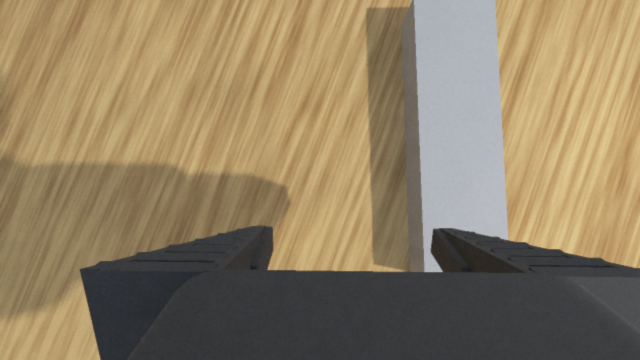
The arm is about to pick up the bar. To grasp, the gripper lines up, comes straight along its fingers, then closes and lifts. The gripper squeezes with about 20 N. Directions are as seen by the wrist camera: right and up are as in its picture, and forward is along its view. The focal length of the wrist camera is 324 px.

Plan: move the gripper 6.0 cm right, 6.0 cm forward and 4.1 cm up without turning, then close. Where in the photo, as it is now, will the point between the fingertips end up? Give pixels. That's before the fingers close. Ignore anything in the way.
(453, 140)

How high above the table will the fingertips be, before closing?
1.8 cm

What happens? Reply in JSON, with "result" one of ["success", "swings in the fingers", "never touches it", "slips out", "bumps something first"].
{"result": "success"}
